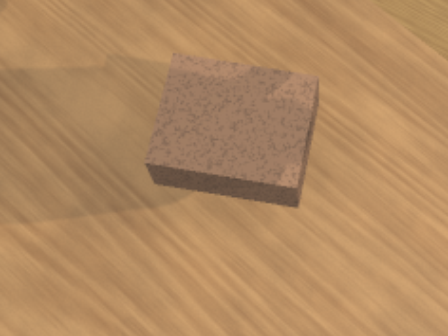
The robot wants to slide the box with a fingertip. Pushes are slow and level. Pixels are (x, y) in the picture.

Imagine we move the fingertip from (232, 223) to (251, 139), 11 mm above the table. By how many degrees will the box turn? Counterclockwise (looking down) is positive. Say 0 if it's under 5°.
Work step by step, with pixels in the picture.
In the picture, it goes mostly up.
The center of mass is at (236, 130). Projected to the push's height, it's at (237, 135).
The push's line passes right of the center of mass.
Pushing up, right of the center of mass, turns it counterclockwise.
Answer: 23
